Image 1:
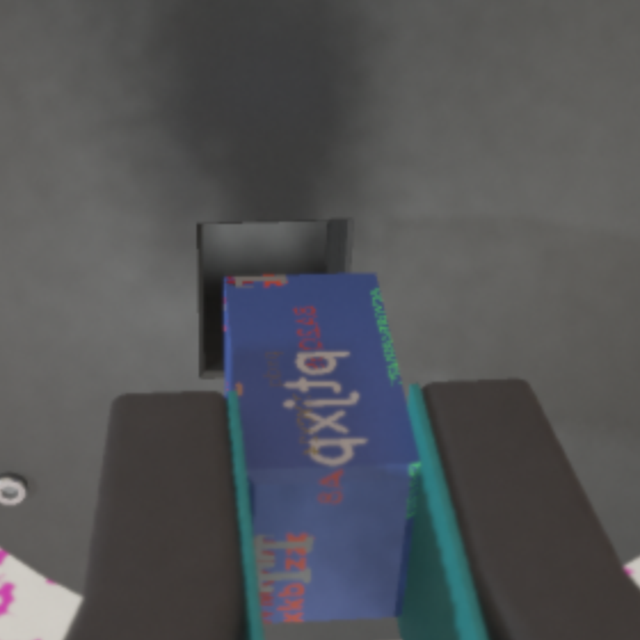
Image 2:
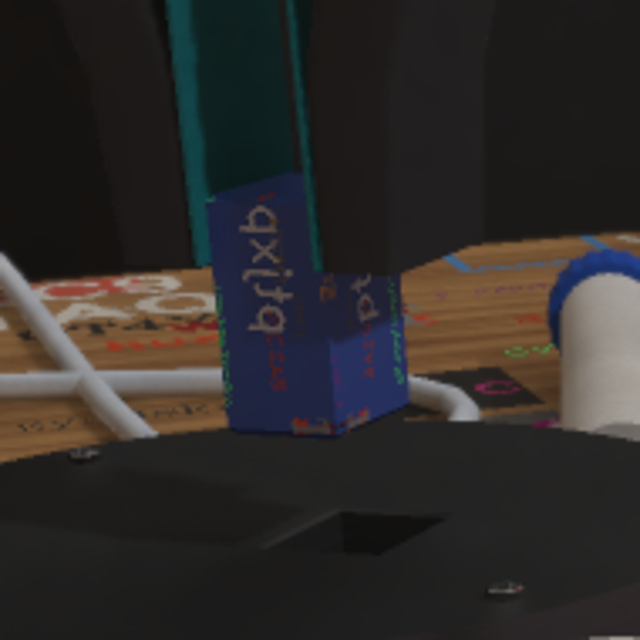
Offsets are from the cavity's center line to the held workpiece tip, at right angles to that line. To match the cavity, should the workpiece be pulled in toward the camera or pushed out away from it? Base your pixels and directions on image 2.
Pushed out
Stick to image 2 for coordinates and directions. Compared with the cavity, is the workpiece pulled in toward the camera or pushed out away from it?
Pulled in
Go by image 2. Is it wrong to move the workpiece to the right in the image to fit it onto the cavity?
No
